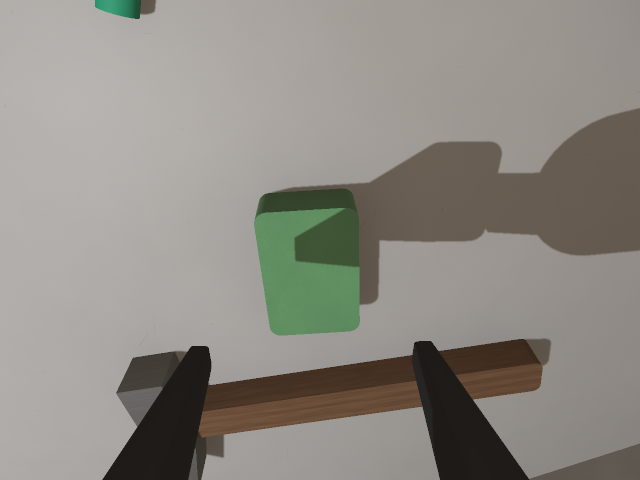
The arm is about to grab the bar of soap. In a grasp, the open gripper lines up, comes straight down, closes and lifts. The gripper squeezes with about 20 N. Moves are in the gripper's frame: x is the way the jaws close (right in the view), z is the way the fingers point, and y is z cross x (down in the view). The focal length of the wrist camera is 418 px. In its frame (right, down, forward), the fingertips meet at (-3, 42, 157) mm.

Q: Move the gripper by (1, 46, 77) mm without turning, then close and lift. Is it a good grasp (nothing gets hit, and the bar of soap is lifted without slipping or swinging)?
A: Yes
